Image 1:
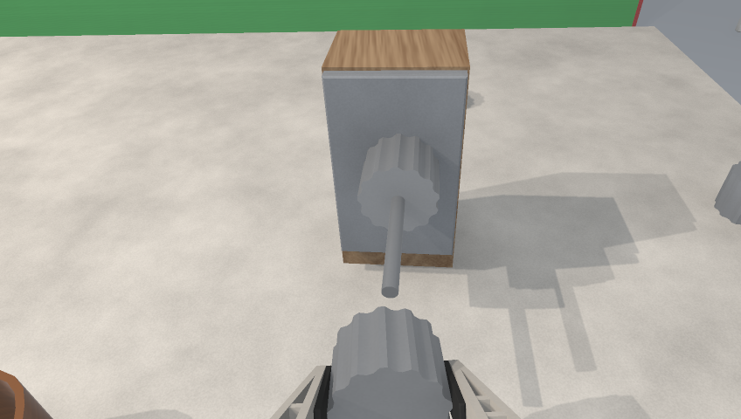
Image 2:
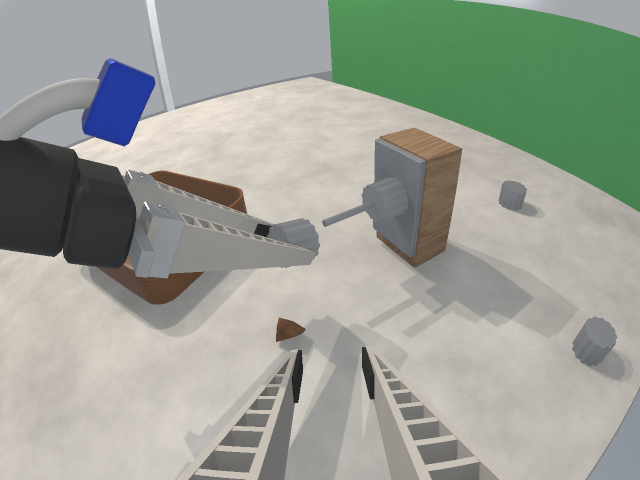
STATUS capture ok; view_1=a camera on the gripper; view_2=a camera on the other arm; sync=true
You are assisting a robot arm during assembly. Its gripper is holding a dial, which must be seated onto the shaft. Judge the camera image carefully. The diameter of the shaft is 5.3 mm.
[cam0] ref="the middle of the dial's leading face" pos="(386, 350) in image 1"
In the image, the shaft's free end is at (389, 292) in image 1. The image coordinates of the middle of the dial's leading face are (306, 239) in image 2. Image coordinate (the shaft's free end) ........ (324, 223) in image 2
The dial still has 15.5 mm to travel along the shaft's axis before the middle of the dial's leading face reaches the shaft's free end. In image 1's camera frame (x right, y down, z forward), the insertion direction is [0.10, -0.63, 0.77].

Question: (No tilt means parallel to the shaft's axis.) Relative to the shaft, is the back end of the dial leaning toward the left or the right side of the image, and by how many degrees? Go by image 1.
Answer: Toward the right side, 5 degrees
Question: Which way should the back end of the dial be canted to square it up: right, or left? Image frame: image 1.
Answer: It should be canted left.
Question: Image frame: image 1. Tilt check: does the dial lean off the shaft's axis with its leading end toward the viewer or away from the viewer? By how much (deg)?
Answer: 15° away
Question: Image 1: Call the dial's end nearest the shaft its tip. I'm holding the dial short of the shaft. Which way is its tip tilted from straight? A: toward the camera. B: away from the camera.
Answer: B
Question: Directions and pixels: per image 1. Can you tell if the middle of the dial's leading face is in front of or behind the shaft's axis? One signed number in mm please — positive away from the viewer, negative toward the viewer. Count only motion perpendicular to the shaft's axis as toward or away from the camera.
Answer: +7.5
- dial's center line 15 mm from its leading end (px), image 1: (388, 389)
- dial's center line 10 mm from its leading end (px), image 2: (295, 242)
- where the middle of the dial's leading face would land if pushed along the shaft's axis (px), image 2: (324, 231)
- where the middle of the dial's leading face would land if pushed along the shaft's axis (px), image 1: (390, 308)
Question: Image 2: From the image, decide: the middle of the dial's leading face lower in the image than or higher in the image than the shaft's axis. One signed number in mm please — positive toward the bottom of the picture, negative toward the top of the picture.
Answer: +5.8
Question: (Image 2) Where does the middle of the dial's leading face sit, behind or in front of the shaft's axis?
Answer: behind
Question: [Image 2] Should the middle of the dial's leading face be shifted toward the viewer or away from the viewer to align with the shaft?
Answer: toward
